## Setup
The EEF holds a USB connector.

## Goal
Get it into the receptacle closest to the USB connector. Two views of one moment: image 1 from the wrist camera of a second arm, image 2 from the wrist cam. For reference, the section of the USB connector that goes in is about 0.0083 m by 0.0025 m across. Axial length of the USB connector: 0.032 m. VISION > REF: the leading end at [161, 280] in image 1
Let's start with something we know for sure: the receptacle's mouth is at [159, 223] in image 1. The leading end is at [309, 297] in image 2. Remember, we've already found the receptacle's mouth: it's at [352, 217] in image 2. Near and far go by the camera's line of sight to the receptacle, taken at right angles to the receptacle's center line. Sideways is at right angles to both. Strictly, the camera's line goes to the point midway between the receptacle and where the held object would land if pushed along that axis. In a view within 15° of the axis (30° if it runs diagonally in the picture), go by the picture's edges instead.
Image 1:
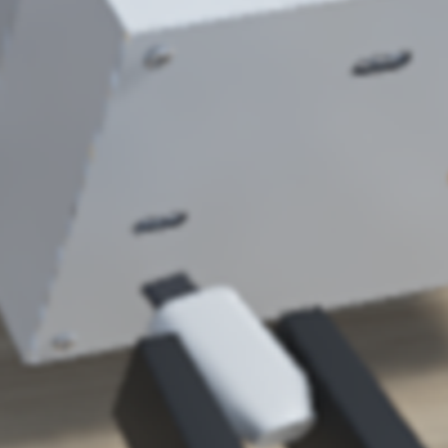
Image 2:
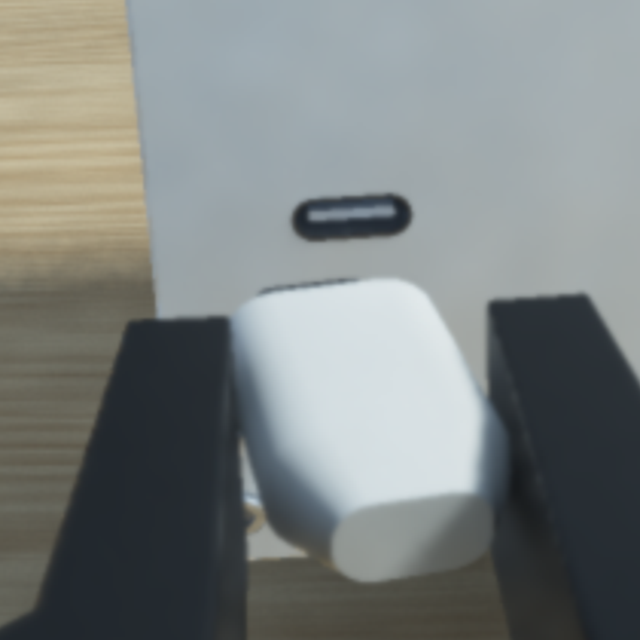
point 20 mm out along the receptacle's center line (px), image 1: [212, 317]
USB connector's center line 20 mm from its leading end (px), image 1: [235, 373]
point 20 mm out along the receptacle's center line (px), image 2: [367, 339]
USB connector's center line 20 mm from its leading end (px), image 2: [367, 430]
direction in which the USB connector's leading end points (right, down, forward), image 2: [-0.15, -0.26, 0.96]
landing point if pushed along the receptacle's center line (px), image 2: [306, 238]
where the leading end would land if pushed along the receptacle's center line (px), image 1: [135, 233]

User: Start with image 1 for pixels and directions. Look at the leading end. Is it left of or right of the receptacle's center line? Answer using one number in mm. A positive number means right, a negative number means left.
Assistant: -3.9

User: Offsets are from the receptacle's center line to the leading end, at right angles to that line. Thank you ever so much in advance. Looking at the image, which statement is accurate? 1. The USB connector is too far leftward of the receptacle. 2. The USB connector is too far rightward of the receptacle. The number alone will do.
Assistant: 1

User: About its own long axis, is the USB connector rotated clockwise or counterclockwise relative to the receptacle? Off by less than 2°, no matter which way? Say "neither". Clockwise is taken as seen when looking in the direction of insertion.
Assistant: neither

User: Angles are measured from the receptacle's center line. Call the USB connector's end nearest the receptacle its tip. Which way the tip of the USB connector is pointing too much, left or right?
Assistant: It points too much to the left.

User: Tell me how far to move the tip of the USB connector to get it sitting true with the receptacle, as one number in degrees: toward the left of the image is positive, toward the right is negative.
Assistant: -8°
